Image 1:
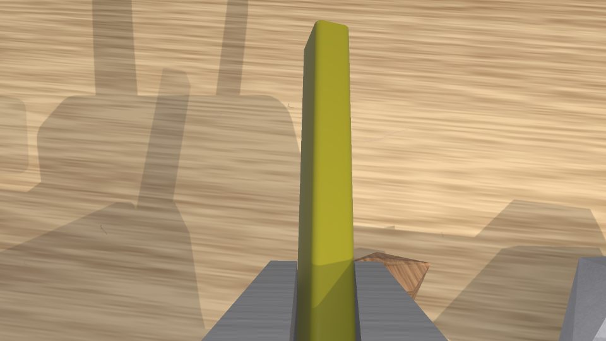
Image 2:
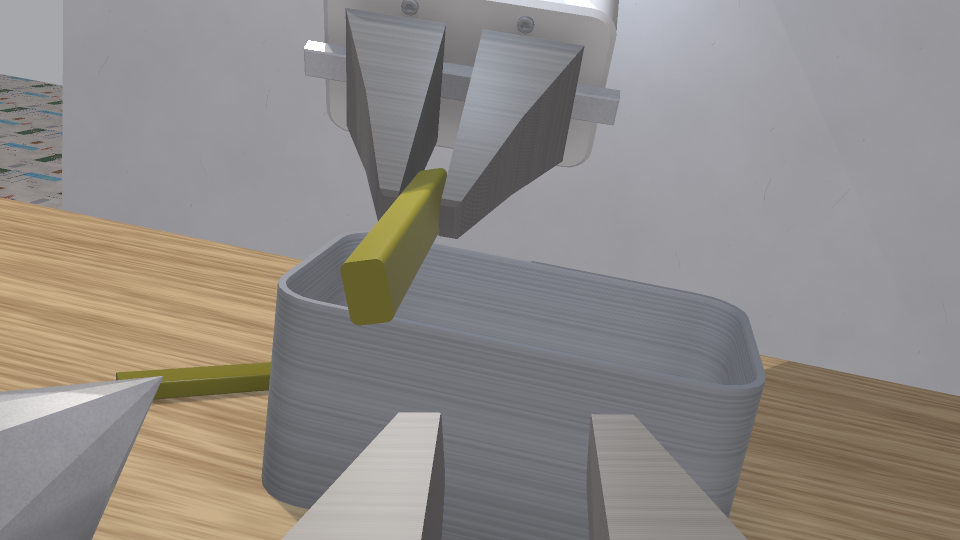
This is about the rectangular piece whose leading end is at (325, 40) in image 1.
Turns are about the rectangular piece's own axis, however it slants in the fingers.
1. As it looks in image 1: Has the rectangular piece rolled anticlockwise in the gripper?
no
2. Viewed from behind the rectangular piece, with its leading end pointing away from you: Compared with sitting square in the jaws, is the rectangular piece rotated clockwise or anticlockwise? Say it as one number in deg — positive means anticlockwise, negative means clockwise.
-17
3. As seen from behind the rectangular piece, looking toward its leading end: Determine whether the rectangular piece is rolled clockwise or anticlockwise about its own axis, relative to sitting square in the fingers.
clockwise
